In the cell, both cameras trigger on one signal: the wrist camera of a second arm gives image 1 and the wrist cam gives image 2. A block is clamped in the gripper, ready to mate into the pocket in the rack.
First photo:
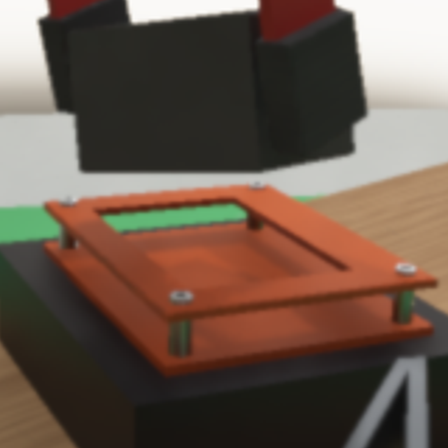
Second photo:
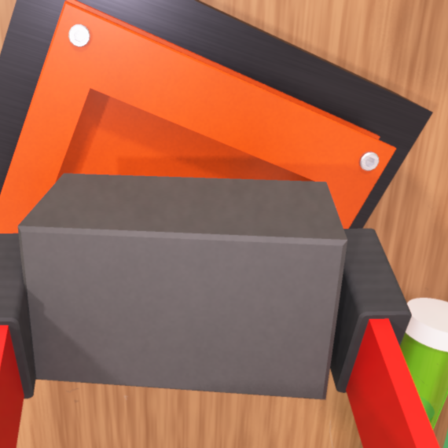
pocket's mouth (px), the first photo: (213, 237)
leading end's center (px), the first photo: (213, 164)
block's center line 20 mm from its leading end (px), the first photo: (207, 81)
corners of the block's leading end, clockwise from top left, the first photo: (83, 173), (176, 157), (350, 155), (260, 173)
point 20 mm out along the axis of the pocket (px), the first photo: (216, 158)
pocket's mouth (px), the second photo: (181, 211)
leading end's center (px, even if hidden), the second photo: (190, 245)
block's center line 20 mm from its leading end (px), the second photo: (183, 282)
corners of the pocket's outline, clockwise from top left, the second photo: (90, 87), (328, 186), (256, 312), (35, 235)
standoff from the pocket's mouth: 18.7 mm
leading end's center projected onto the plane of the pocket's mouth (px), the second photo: (182, 216)
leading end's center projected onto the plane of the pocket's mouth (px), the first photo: (211, 239)

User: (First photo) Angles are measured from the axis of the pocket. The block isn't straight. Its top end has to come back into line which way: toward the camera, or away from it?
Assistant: toward

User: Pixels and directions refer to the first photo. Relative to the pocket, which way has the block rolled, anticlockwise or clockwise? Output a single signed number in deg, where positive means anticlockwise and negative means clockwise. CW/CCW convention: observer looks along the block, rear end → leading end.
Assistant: 23

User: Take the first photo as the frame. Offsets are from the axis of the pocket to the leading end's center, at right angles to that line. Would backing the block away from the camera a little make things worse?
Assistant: No

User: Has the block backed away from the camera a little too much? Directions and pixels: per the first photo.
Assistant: No

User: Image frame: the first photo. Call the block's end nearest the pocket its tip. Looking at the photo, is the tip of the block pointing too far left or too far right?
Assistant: It's pointing too far right.

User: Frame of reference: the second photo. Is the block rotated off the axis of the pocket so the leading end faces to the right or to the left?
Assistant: right
